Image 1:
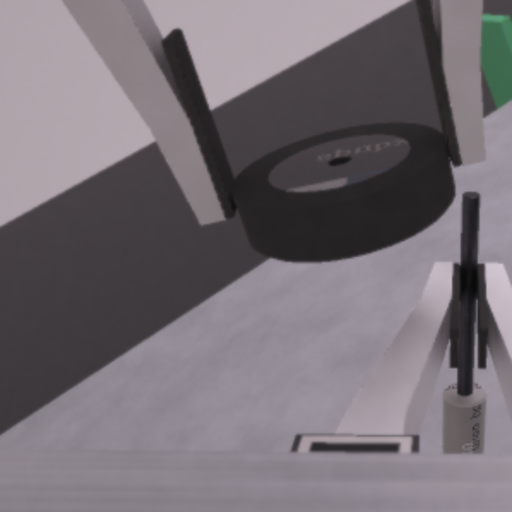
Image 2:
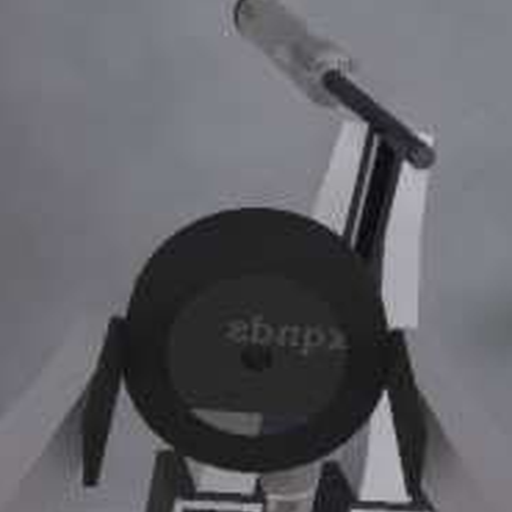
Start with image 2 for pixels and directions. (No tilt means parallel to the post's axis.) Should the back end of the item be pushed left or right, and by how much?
Right, 12°
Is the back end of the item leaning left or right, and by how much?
Left, 12°
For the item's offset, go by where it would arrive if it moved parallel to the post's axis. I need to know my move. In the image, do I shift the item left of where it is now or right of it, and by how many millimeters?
Right of it, 26.3 mm
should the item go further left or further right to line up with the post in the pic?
further right
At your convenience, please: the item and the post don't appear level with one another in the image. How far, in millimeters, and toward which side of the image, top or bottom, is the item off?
Toward the bottom, 21.1 mm
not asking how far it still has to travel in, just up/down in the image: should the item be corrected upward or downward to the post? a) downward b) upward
b
